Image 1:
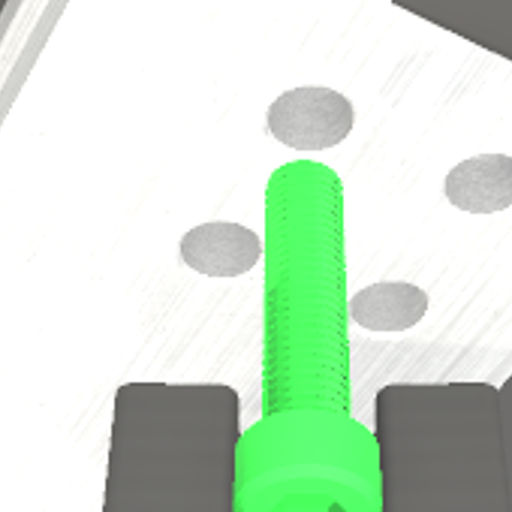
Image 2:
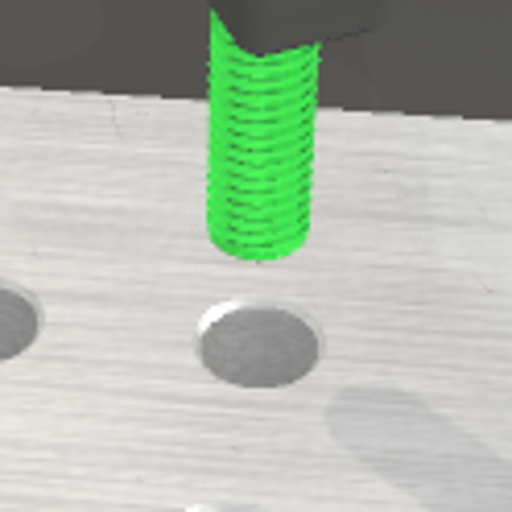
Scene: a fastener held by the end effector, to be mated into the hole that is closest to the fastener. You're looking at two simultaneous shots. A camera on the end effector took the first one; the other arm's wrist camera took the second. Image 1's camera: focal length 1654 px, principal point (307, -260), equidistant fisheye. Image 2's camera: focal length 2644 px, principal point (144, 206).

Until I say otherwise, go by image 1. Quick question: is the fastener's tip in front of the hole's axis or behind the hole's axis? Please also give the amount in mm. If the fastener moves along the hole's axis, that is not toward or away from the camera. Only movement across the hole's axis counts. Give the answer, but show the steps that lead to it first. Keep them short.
Image 1: tip at (304, 186), hole at (311, 122)
Image 2: tip at (257, 230), hole at (259, 341)
Let g be the gap along the axis, d the offset away from image 1's camera, and s the offset to the right in image 1
s ≈ -0.8 mm
In image 1 it looks 5.0 mm out along the axis: 0.64 g + 0.77 d = 5.0
In image 2 it looks 6.3 mm out along the axis: 0.73 g - 0.29 d - 0.63 s = 6.3
Solving: g = 7.9 mm, d = -0.1 mm
Answer: In front, 0.1 mm
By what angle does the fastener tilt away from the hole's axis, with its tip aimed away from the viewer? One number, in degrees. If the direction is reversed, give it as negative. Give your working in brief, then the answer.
If it were straight, the fastener would be seen about 42° from end-on
It's seen about 41° from end-on
Its back end leans 42 - 41 = 1° toward the viewer, so its tip points away from the viewer
Answer: 1
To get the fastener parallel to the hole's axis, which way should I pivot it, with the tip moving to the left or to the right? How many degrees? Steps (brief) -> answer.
Tip at (304, 186)
30 mm back along its center line: (307, 487)
If it were straight, that would be at (317, 495)
The difference has a component of 10.0 px to the left
At about 15.81 px/mm, that's 10.0 / 15.81 = 0.6 mm
Its back end leans asin(0.6 / 30) = 1° that way, so its tip points to the right
Answer: Left, 1°
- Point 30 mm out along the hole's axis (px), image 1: (326, 404)
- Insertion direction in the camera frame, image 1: [-0.03, -0.45, 0.89]
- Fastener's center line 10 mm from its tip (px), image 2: (263, 88)
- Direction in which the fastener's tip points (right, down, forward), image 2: [0.00, 0.78, 0.63]
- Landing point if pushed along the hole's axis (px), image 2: (256, 332)
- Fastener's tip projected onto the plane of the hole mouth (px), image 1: (301, 121)
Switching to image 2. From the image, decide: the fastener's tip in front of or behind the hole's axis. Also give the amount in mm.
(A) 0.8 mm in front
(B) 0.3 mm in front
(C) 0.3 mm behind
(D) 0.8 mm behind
D
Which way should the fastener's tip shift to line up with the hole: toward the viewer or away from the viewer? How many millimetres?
Toward, 0.8 mm
